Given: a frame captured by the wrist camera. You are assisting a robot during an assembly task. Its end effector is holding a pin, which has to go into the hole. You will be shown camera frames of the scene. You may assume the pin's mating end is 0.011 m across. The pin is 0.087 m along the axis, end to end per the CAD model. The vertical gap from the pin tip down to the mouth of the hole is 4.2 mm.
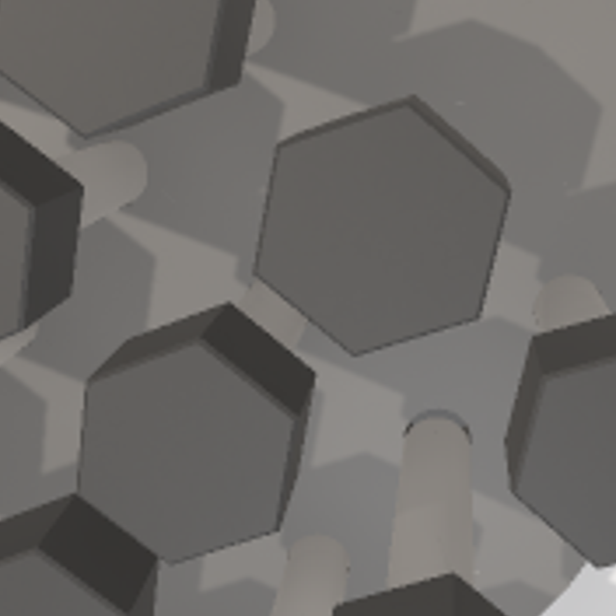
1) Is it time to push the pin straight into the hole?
Yes. It's lined up and straight, so slide it straight in.
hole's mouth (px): (437, 440)
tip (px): (436, 449)
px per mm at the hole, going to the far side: 5.6
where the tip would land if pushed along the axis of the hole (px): (436, 440)
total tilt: 0 deg
